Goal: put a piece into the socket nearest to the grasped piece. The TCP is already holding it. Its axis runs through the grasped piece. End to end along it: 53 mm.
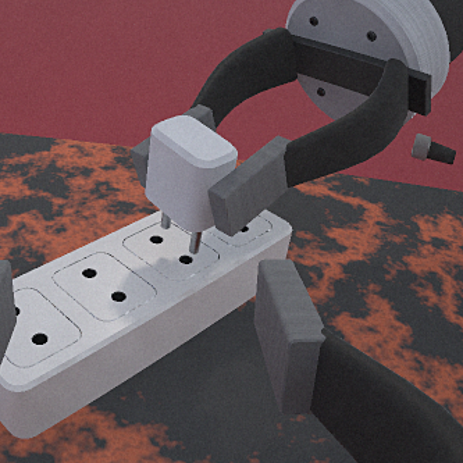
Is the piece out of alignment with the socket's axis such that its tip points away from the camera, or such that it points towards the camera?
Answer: away

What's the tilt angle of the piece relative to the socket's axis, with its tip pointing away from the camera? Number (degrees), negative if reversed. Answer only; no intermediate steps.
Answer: +6

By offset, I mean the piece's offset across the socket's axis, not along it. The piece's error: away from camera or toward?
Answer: Toward the camera.

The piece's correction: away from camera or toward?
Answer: Away from the camera.

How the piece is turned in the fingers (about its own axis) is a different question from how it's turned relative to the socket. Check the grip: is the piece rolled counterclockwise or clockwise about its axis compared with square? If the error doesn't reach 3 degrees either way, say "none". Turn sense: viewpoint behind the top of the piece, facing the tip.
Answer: none

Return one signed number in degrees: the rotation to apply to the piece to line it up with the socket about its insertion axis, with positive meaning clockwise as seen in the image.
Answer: -4

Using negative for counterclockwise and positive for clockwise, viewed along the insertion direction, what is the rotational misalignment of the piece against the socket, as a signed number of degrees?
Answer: +4°

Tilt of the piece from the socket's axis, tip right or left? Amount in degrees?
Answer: 2 degrees left

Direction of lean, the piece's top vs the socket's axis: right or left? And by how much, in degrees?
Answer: 2 degrees right

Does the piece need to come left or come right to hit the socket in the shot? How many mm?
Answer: Left, 3.2 mm

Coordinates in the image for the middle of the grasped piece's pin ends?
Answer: (179,238)

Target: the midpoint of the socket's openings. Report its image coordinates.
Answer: (170,249)

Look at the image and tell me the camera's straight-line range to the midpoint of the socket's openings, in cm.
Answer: 27.8 cm

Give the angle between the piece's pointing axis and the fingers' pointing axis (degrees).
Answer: 76

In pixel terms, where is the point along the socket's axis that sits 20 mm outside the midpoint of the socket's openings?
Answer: (174,212)

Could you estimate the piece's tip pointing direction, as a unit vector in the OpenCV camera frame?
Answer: [-0.08, 0.76, 0.64]

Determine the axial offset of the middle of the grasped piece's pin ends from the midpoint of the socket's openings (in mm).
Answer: 9.4

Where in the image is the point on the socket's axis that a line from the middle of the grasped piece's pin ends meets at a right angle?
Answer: (172,232)

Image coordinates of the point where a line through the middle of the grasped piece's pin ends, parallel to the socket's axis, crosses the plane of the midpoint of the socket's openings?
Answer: (177,255)
